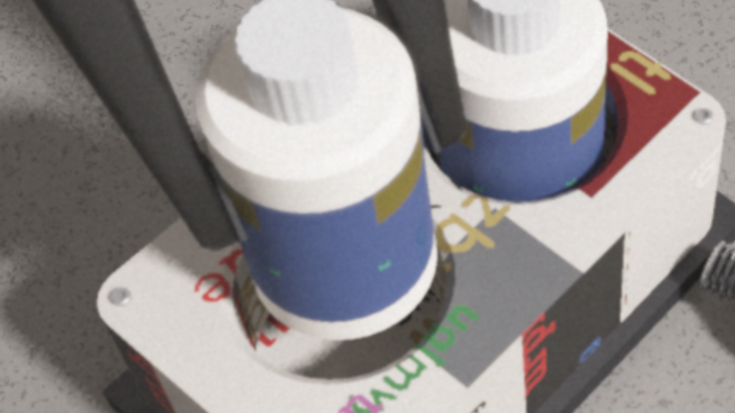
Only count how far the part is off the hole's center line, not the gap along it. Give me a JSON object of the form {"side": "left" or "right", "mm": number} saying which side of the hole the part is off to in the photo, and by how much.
{"side": "right", "mm": 2.1}
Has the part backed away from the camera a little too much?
Yes
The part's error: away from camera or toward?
Away from the camera.
